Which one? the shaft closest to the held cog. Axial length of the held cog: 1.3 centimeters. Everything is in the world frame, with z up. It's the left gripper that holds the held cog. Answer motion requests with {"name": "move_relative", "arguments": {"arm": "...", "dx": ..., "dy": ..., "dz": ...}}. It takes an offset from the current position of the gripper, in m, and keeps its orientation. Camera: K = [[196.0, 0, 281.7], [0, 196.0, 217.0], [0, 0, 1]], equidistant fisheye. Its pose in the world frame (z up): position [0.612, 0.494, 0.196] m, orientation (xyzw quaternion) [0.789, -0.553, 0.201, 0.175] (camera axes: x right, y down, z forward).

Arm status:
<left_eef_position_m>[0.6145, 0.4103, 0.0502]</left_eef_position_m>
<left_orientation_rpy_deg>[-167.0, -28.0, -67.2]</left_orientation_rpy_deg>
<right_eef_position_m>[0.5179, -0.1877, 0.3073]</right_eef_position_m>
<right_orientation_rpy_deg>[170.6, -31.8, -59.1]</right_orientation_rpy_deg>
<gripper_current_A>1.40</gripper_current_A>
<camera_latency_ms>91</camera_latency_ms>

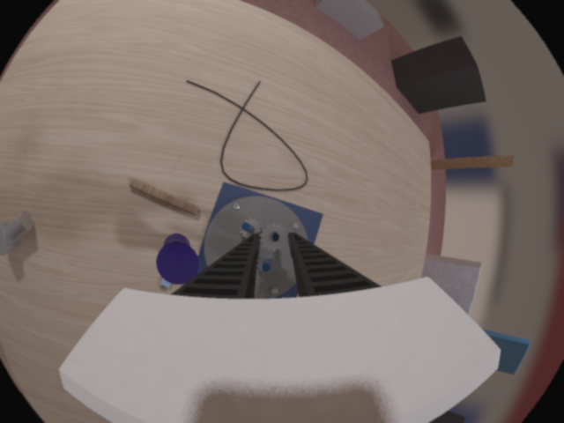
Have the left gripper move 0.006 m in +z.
{"name": "move_relative", "arguments": {"arm": "left", "dx": 0.0000, "dy": 0.0000, "dz": 0.0060}}
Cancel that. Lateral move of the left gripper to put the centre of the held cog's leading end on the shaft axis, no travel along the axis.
{"name": "move_relative", "arguments": {"arm": "left", "dx": 0.0011, "dy": -0.0015, "dz": 0.0008}}
